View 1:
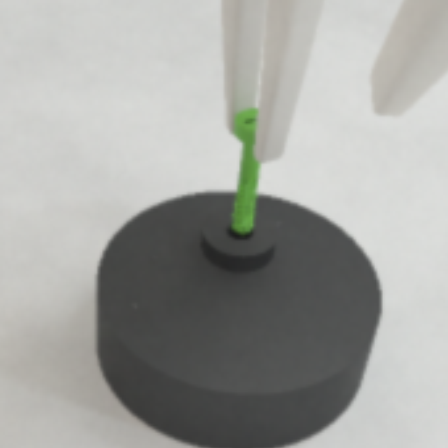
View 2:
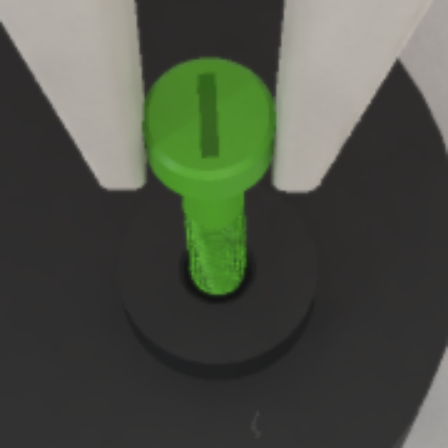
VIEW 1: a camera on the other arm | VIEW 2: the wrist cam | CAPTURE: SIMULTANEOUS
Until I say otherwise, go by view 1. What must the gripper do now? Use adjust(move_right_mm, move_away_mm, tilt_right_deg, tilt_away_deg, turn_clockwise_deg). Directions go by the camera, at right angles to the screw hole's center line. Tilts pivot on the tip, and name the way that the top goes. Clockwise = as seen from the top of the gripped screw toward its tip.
adjust(-0.5, -0.5, 0, 0, 0)
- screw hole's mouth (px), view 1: (240, 230)
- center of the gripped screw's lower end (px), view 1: (242, 226)
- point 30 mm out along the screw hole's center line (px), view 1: (250, 149)
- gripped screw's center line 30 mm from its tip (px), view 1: (252, 144)
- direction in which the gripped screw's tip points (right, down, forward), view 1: [-0.04, 0.76, 0.65]
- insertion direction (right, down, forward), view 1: [-0.04, 0.76, 0.65]
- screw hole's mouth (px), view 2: (217, 268)
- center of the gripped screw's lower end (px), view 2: (218, 270)
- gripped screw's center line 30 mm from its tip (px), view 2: (211, 157)
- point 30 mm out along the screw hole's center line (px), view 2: (210, 155)
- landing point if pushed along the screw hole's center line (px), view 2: (218, 274)
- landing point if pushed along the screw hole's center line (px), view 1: (241, 229)

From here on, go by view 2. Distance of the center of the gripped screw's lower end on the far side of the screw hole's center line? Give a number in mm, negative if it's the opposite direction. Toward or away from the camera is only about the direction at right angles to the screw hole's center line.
-0.7

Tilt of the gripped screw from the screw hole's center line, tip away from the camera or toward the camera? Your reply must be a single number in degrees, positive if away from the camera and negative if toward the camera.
0
